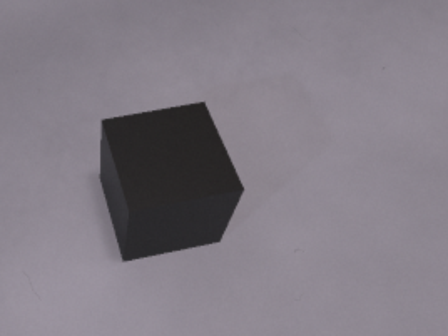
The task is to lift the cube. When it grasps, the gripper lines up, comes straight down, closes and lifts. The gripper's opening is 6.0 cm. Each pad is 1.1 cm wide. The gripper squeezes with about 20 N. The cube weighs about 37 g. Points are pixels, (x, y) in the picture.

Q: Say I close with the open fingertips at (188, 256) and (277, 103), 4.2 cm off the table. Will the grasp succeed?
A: No
